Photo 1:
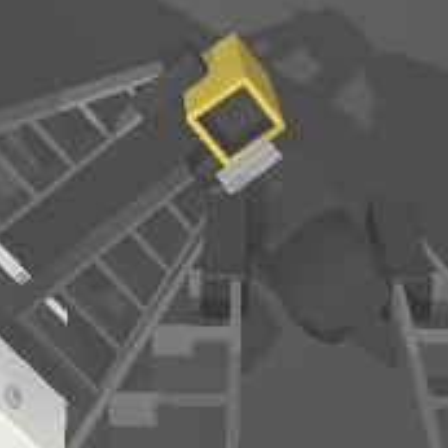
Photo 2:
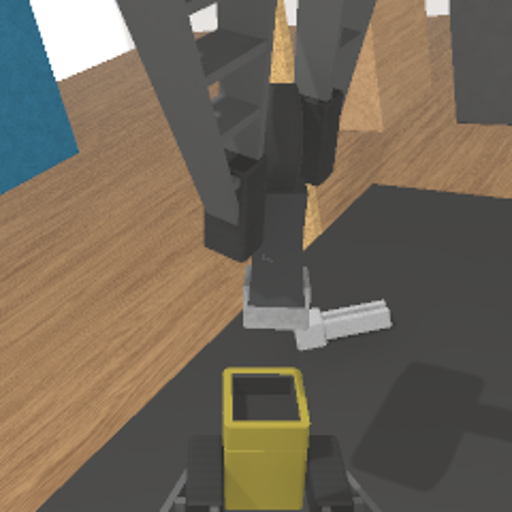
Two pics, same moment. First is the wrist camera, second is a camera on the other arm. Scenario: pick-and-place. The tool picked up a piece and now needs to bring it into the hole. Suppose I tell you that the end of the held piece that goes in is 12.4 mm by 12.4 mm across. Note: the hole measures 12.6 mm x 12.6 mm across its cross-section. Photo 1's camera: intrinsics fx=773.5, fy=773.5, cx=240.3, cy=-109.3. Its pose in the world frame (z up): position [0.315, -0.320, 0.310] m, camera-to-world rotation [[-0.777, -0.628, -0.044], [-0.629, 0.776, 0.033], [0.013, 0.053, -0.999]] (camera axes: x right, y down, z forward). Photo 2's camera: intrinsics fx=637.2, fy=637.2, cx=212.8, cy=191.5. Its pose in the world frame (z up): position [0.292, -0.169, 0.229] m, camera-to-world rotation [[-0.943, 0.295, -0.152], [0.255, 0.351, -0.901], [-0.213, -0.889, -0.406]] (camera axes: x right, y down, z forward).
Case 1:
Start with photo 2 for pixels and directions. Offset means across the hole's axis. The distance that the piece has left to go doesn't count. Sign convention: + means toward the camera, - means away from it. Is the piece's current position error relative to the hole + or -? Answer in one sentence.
The error is -.

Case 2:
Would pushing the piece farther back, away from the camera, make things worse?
Yes

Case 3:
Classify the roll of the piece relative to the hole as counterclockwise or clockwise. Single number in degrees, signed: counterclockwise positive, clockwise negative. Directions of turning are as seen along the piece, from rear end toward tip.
-5

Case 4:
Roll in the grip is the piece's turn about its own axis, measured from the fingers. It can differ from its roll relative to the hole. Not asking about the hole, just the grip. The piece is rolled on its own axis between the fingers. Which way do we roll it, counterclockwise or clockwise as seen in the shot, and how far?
Clockwise, 32°

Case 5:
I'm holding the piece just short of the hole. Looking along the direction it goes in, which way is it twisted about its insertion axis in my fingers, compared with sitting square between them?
Counterclockwise

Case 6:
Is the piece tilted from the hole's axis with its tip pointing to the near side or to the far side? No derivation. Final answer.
near side

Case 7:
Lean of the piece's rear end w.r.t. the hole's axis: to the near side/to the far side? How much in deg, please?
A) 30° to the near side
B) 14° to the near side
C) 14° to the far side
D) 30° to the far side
C

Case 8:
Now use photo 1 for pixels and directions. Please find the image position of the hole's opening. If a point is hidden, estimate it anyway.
(236, 122)

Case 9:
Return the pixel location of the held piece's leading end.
(255, 176)

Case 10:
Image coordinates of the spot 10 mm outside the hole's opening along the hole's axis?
(241, 146)

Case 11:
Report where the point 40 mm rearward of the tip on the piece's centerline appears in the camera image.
(338, 287)

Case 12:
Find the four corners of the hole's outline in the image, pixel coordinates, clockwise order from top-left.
(198, 118), (243, 87), (274, 126), (229, 157)

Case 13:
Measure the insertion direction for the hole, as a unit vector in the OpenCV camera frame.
[-0.12, -0.24, 0.96]

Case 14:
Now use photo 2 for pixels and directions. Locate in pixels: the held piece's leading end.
(275, 316)

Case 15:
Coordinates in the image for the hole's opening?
(264, 396)

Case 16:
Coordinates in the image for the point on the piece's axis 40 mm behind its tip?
(279, 113)

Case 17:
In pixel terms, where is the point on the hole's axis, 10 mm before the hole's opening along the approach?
(266, 358)

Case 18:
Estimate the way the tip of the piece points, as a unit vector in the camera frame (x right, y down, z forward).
[0.00, 0.98, 0.21]

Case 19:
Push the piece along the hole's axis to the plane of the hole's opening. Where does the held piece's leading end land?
(271, 393)

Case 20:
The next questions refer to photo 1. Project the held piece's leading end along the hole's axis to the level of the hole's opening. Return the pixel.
(243, 125)
